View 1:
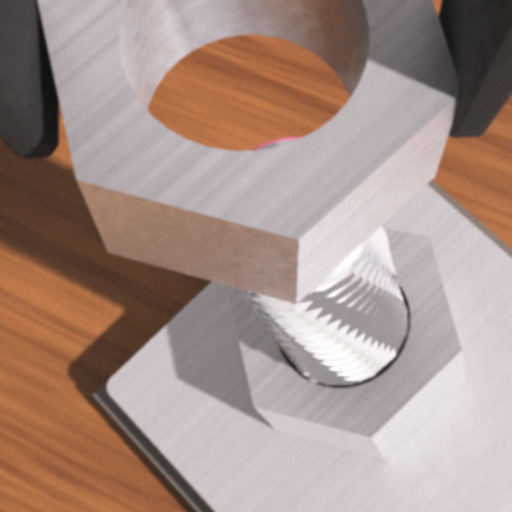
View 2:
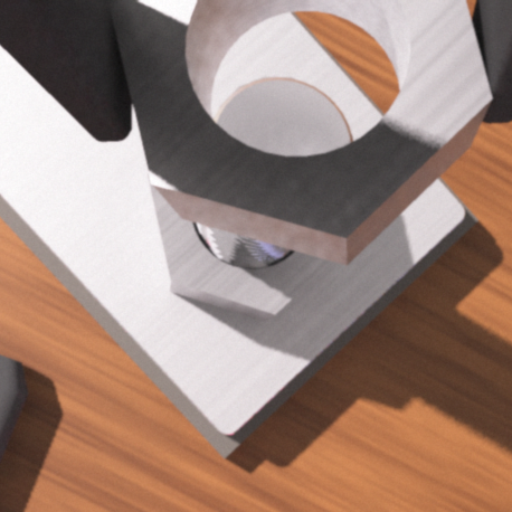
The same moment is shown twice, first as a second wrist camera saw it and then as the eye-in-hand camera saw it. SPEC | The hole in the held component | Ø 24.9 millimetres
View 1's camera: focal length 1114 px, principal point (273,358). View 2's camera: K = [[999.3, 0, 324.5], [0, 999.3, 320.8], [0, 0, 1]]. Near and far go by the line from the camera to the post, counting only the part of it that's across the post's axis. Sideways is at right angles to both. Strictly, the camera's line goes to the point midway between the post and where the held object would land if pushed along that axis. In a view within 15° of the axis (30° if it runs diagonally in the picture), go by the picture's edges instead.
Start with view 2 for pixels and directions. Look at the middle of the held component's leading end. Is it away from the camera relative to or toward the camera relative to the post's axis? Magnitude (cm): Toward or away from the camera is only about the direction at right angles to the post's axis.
away, 0.01 cm
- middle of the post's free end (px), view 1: (289,211)
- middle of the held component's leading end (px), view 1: (250,129)
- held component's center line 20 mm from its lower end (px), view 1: (244,38)
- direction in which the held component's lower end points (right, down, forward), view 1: [0.01, 0.26, 0.97]
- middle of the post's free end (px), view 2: (282,148)
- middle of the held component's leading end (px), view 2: (305,102)
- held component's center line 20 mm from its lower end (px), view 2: (297,47)
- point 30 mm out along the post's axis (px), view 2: (311,90)
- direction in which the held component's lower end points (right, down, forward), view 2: [0.03, 0.09, 1.00]
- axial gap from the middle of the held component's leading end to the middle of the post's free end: 2.46 cm
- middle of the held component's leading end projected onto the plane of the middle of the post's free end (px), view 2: (282,148)
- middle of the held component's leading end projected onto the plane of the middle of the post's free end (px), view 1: (289,211)

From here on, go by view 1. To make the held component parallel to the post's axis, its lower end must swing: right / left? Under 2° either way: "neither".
right

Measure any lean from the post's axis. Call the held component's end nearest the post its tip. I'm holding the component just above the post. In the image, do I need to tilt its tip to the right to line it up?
Yes
